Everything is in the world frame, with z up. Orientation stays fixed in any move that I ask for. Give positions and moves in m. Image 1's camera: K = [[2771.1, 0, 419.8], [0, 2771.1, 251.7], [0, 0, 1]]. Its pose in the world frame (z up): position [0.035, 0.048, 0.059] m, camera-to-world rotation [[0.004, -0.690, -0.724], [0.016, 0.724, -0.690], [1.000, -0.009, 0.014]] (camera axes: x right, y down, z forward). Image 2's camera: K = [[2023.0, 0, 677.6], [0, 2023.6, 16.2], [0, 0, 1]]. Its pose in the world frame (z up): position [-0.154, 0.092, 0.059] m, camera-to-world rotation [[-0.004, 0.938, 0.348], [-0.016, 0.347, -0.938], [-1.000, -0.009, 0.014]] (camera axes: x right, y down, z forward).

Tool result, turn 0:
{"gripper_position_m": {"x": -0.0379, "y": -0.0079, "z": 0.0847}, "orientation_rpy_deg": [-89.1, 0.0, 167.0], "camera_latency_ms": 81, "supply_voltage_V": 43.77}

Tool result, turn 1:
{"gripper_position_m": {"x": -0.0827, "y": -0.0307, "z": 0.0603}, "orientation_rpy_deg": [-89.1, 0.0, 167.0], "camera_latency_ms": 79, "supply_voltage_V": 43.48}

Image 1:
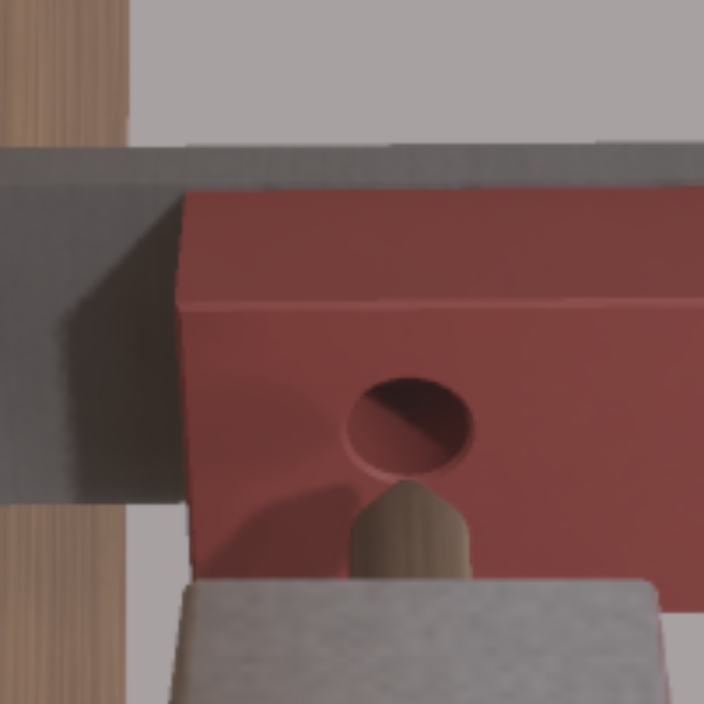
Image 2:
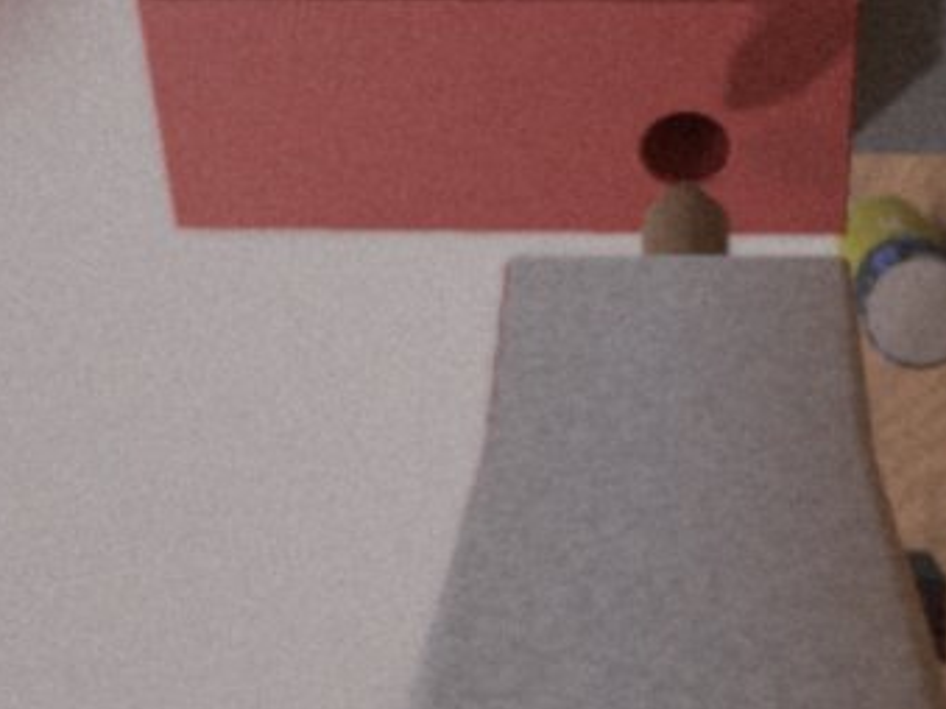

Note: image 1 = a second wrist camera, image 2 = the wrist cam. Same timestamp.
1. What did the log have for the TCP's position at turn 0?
{"x": -0.0379, "y": -0.0079, "z": 0.0847}
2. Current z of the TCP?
0.0603
